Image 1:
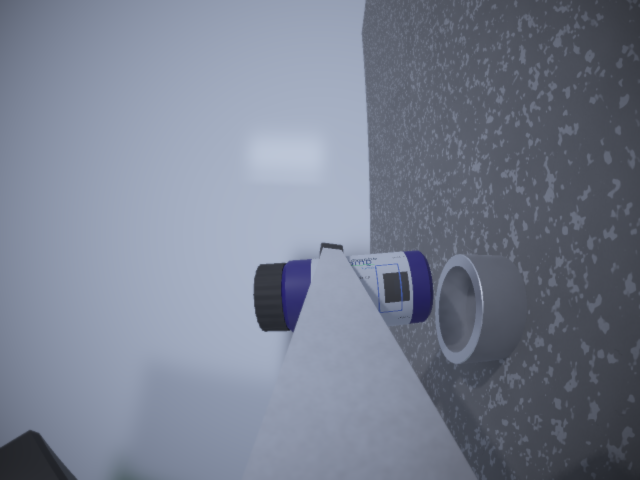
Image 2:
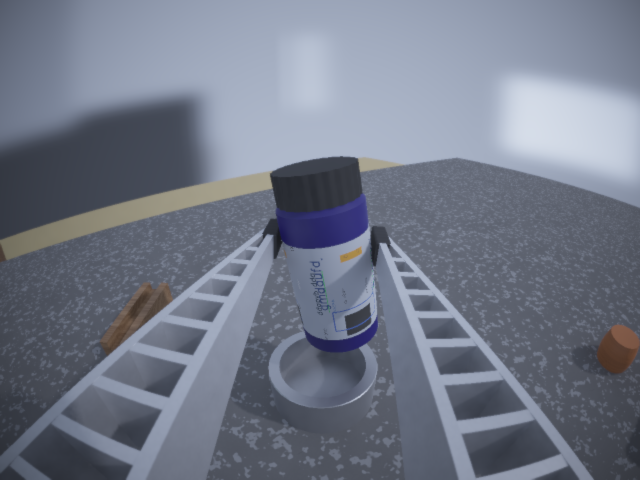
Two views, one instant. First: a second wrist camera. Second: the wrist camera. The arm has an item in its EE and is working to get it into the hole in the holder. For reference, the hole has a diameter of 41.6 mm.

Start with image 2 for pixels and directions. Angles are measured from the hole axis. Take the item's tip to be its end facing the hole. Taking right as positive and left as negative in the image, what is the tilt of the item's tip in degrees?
8°

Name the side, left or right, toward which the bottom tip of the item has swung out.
right

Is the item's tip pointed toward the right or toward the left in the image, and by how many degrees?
Toward the right, 8°

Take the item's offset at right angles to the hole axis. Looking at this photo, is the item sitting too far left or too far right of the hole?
It's sitting too far right.

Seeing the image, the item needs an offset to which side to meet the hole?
The left

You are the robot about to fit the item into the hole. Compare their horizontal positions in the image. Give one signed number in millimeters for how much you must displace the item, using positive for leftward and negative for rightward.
+9.0 mm

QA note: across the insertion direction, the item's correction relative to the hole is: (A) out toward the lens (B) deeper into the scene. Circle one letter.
A

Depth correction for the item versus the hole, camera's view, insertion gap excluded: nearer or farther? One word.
nearer

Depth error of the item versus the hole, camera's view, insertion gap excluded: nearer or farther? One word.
farther
